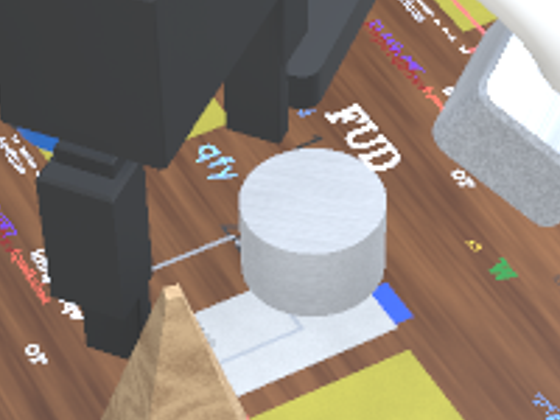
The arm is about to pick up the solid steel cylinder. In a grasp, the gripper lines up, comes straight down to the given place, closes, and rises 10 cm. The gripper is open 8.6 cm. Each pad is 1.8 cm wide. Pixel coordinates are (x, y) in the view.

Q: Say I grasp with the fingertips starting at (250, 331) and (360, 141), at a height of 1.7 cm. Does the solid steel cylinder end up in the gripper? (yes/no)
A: yes
